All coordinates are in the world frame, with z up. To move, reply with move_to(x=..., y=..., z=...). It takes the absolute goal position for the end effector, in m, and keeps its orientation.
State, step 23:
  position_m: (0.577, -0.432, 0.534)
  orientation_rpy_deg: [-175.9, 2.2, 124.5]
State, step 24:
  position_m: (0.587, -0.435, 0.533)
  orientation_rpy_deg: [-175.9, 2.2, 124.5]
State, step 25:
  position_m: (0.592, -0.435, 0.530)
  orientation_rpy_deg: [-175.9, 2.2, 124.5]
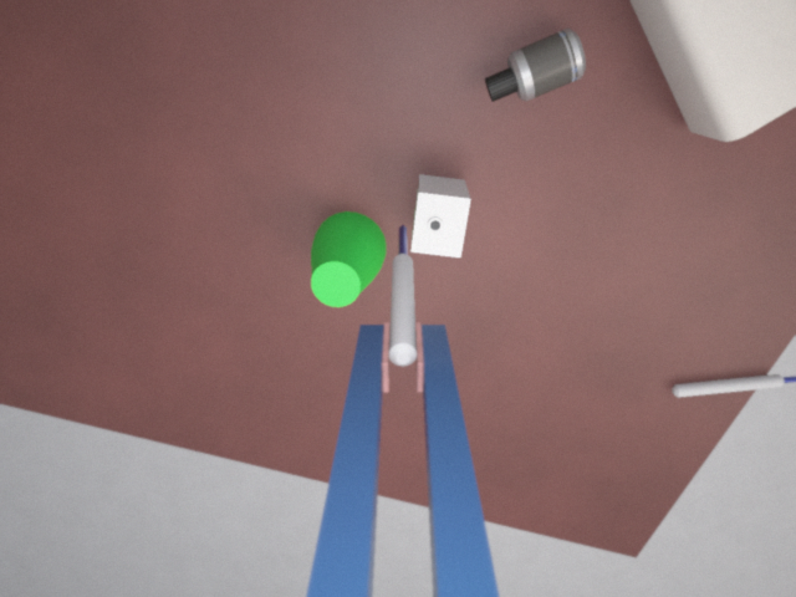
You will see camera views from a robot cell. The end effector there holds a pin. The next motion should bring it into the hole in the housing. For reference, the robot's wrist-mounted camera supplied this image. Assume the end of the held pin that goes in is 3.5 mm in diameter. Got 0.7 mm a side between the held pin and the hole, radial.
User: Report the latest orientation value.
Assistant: [-175.9, 2.2, 124.5]
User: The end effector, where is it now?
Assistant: (0.592, -0.435, 0.530)
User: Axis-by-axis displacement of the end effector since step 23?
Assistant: (0.015, -0.003, -0.004)
